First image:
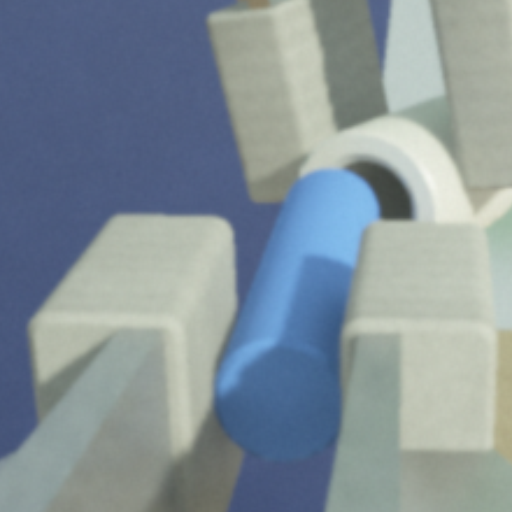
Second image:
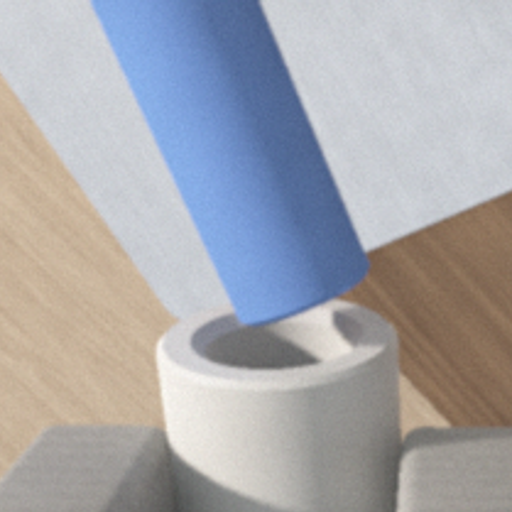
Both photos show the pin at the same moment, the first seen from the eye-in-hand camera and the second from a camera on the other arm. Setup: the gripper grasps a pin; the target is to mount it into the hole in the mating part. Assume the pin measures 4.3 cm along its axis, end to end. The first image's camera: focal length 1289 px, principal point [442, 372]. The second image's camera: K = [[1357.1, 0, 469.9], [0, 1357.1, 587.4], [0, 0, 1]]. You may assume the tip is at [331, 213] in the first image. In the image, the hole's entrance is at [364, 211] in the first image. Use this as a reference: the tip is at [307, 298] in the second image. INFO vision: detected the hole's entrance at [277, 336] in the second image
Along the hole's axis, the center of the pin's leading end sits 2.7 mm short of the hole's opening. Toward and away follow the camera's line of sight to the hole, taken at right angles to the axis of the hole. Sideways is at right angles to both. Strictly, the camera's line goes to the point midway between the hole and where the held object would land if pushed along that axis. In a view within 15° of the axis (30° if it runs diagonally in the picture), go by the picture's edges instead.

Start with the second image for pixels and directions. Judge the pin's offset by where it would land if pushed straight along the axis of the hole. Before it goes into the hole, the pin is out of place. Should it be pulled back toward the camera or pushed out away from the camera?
Pushed out
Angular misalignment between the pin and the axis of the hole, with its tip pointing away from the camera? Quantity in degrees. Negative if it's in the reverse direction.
-9
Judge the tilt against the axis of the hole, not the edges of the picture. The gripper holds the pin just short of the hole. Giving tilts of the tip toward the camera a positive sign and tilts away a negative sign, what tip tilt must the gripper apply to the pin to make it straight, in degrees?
-9°
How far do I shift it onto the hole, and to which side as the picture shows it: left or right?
2.1 mm to the left
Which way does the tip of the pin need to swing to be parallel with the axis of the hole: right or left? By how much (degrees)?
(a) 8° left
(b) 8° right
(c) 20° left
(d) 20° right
c
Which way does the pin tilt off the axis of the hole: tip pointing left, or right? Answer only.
Right
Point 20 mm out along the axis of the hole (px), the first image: [264, 263]
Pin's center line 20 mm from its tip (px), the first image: [312, 285]
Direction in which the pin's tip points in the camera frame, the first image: [0.00, -0.41, 0.91]
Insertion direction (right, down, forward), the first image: [0.37, -0.33, 0.87]
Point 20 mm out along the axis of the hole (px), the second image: [248, 8]
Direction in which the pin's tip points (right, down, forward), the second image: [0.36, 0.84, 0.40]
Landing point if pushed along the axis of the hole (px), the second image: [310, 338]
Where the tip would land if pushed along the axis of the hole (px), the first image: [343, 207]
